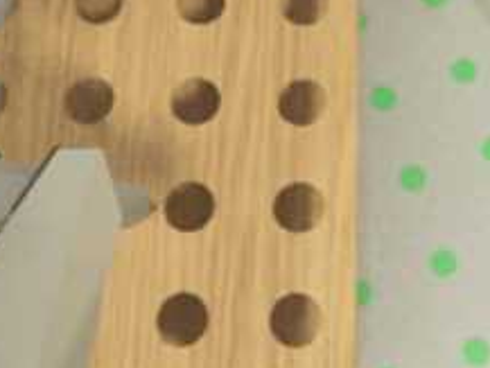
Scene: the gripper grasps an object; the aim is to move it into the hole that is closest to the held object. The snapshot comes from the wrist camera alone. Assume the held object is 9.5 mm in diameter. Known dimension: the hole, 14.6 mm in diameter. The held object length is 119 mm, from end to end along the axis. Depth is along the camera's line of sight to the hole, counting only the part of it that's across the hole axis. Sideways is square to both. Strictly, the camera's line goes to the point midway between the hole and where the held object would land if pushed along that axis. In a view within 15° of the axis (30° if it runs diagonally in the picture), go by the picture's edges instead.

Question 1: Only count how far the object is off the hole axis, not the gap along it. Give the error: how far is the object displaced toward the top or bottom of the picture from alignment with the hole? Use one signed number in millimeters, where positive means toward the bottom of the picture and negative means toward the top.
+3.8 mm
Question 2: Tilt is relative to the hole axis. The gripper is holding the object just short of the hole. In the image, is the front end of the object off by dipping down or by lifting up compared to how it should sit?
up
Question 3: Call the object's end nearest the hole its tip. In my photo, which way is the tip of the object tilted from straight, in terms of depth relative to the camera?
Away from the camera
